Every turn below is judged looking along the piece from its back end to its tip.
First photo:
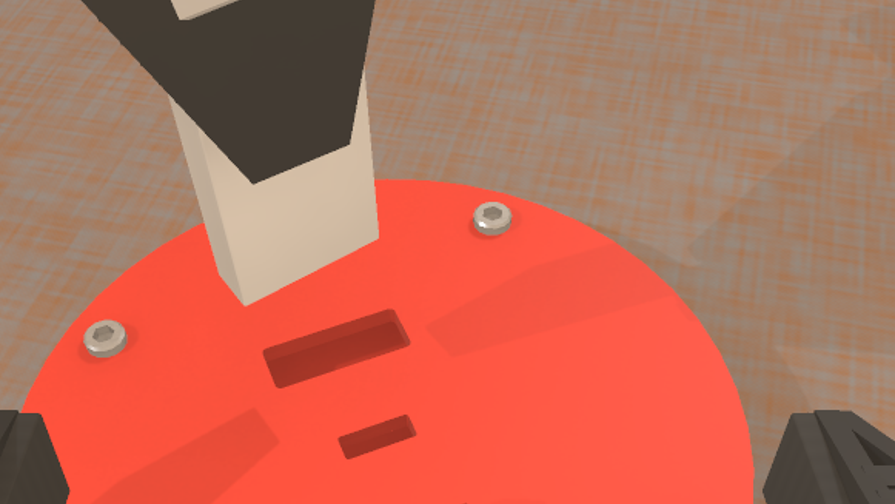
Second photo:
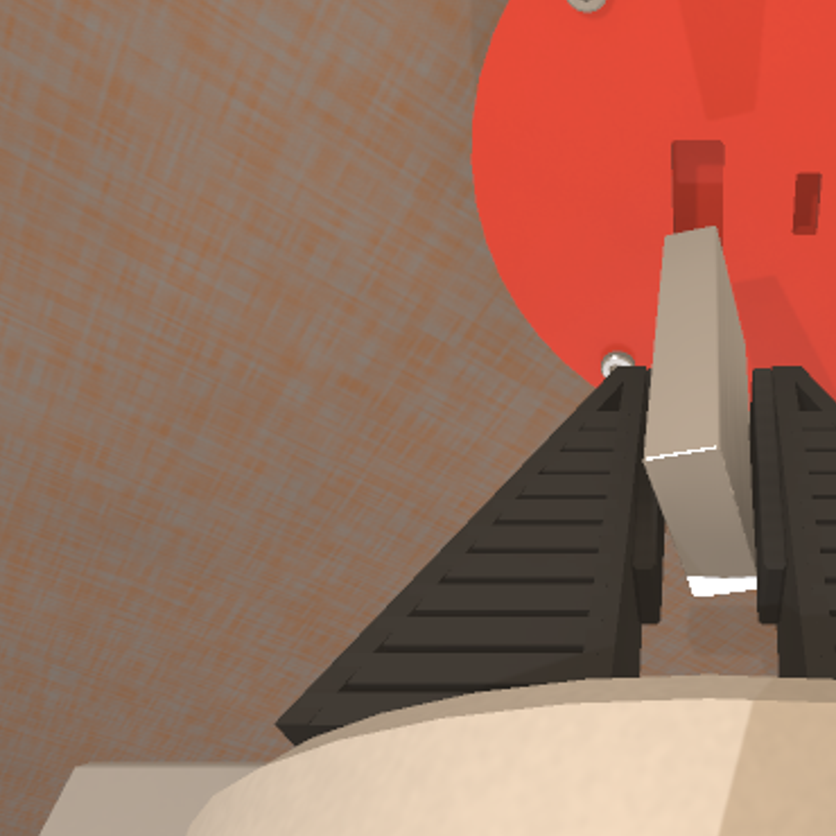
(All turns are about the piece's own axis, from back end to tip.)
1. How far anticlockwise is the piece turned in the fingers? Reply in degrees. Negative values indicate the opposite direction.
+12.8
